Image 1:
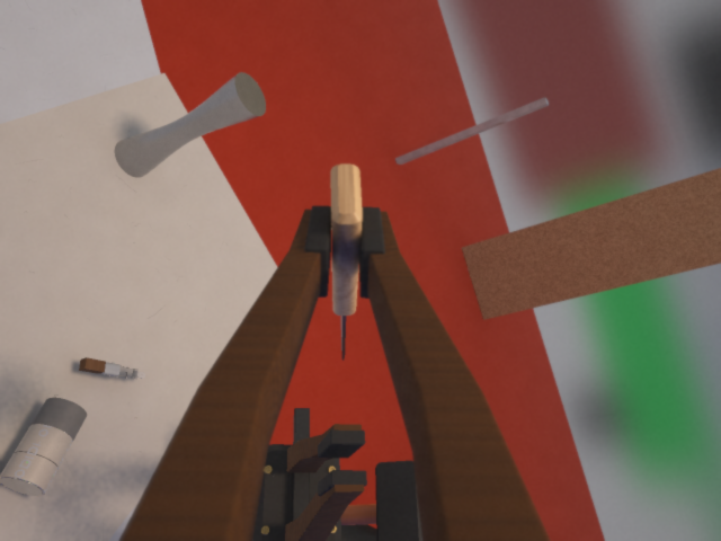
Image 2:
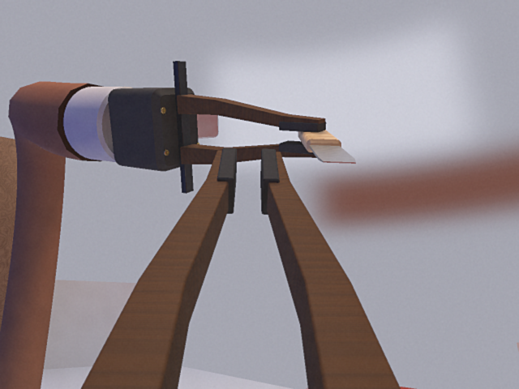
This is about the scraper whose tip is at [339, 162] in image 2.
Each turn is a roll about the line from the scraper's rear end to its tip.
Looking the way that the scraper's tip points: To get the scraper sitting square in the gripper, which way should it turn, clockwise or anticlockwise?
Clockwise

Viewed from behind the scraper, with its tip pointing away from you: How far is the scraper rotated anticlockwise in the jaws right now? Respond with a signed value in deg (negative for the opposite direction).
3
